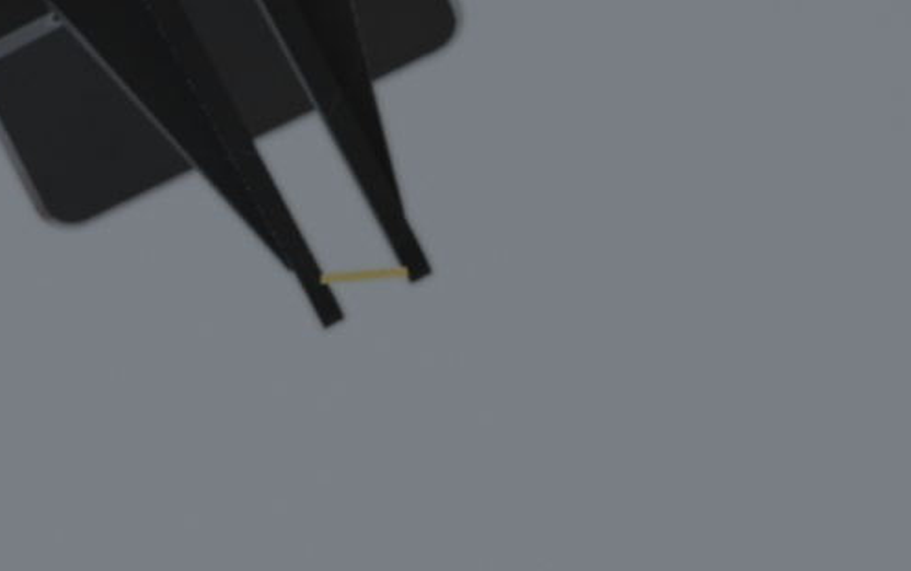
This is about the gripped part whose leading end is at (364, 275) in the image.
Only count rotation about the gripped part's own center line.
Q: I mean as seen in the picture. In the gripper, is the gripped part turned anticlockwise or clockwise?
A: Clockwise
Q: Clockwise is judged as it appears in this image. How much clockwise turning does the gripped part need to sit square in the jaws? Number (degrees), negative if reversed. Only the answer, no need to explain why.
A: -22
